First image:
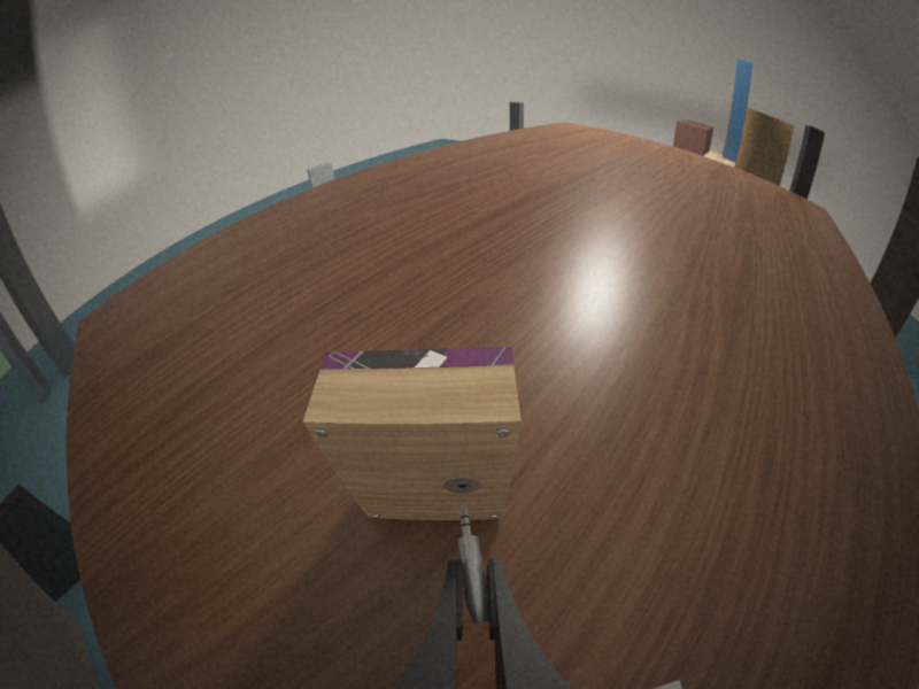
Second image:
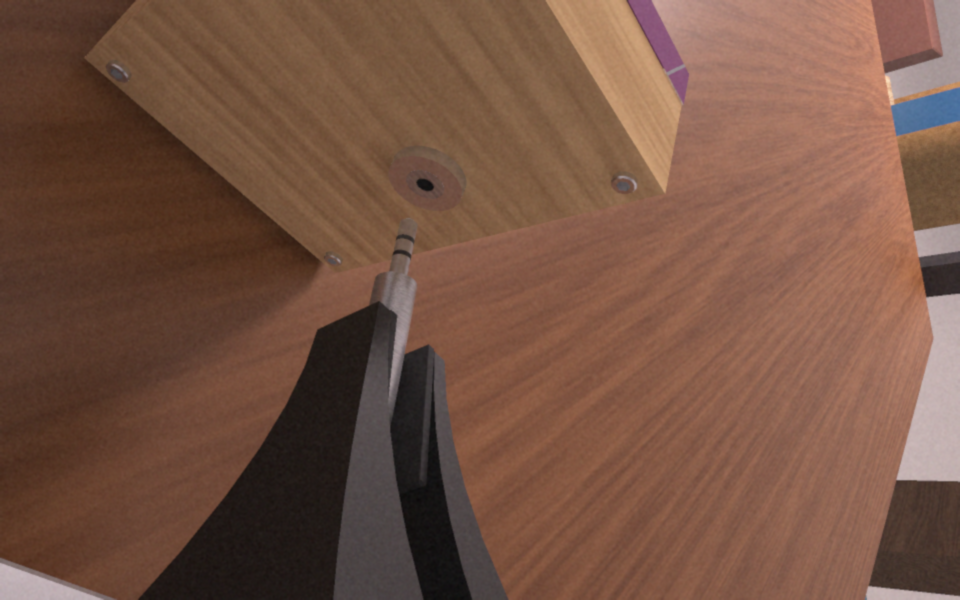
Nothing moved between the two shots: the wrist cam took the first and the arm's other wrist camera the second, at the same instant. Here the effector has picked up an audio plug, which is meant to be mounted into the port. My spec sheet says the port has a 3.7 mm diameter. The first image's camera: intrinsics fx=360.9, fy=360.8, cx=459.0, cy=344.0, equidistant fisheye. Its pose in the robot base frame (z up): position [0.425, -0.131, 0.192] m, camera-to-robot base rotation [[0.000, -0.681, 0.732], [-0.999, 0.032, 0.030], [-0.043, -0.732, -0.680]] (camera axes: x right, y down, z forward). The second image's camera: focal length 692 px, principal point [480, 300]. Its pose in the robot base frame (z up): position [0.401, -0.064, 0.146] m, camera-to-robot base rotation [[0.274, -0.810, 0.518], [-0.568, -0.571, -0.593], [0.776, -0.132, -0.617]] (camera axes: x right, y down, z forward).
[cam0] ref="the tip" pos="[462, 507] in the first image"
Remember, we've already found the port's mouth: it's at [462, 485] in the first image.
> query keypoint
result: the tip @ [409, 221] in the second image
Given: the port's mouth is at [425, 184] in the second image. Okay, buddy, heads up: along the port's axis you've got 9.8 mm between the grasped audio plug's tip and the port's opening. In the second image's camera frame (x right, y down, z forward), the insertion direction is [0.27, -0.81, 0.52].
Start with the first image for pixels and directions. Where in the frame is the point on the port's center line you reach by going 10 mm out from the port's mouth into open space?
[462, 508]

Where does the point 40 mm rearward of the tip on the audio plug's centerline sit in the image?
[478, 604]

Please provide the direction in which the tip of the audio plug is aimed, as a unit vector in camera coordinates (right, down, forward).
[-0.12, -0.59, 0.80]

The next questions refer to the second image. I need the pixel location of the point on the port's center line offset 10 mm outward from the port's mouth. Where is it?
[408, 222]

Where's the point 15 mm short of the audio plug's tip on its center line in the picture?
[395, 287]

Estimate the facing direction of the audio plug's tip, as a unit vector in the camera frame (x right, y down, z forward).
[0.12, -0.86, 0.50]

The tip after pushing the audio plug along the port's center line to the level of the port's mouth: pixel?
[425, 185]

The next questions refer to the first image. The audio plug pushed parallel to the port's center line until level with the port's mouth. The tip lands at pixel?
[462, 486]

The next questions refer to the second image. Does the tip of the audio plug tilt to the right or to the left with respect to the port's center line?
left

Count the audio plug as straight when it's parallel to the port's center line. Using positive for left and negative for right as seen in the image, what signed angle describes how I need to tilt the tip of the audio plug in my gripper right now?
-9.3°

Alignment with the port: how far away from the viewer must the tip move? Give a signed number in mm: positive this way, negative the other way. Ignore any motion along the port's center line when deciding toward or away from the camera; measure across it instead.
-0.1

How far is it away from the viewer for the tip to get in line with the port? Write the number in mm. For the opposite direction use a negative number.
-0.1
